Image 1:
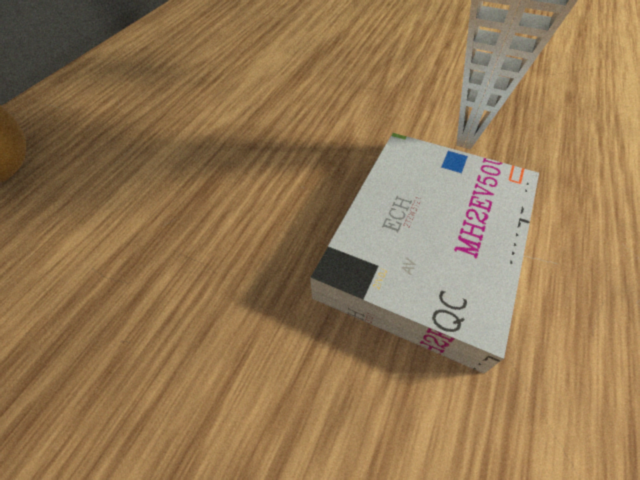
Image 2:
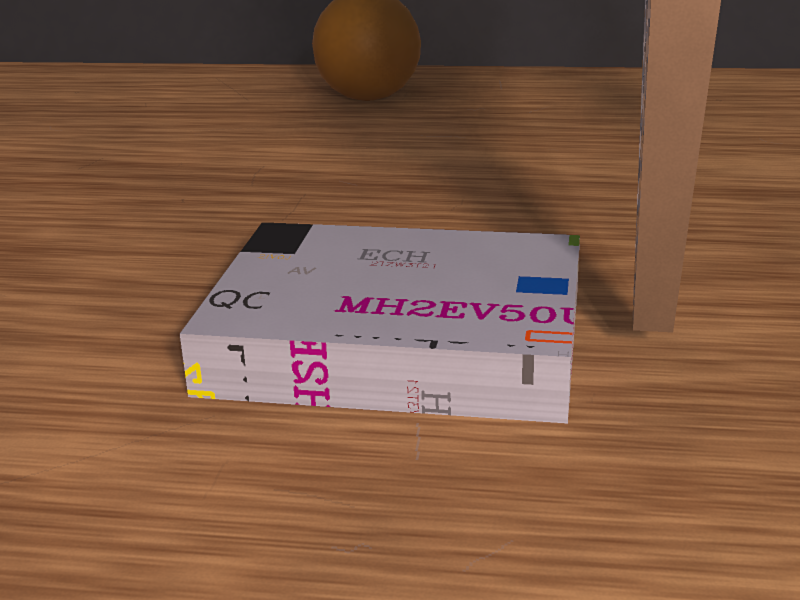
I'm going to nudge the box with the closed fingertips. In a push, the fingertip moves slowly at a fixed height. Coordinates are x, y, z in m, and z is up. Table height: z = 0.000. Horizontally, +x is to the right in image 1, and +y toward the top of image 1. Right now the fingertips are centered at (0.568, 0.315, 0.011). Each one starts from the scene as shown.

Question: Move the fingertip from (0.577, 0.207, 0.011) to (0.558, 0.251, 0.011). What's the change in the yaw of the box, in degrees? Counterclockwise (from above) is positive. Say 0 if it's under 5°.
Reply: 18

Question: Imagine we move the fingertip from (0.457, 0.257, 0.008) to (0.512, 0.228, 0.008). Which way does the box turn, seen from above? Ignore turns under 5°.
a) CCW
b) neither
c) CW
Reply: a

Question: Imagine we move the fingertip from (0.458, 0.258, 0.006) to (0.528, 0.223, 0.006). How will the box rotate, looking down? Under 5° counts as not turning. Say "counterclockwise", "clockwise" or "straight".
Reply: counterclockwise

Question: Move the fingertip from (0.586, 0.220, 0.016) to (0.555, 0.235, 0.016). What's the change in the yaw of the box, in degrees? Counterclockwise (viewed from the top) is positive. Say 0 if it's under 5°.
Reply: 0

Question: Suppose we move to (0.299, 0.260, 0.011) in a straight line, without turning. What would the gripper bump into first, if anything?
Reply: The box

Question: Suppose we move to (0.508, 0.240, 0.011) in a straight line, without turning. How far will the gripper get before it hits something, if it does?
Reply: About 0.018 m

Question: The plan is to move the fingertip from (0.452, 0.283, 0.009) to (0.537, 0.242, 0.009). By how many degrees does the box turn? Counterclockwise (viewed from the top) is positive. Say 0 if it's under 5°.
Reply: 0

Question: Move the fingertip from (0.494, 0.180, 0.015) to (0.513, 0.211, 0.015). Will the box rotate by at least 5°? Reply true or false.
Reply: false

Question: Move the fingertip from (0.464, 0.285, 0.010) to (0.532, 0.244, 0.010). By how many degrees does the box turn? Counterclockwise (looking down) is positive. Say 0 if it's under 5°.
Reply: 0

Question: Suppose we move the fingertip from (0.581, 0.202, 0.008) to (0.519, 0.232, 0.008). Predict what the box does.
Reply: It slides, and turns clockwise by about 25° (seen from above).

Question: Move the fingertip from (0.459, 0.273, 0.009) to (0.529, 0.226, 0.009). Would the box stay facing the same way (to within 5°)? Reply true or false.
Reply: false

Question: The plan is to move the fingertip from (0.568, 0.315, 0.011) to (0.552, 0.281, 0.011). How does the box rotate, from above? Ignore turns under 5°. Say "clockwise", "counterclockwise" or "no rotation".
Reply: no rotation

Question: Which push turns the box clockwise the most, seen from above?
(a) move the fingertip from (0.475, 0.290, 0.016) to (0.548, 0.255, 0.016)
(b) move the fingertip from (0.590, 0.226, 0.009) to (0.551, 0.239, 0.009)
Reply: (a)

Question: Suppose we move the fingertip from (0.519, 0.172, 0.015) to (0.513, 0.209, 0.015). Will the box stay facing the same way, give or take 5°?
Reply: No.

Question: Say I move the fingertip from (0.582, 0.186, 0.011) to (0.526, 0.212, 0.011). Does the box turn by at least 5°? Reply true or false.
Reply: true

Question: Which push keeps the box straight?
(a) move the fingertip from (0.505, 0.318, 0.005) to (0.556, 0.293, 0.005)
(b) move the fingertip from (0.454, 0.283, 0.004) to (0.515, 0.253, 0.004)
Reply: (b)
